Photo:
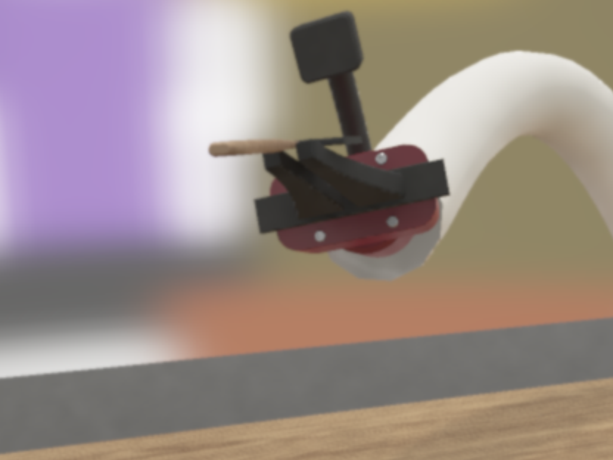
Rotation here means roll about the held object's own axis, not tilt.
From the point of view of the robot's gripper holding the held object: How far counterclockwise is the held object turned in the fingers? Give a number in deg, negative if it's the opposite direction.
+8
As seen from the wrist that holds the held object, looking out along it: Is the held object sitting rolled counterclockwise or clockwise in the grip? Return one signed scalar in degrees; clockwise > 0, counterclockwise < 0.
-8
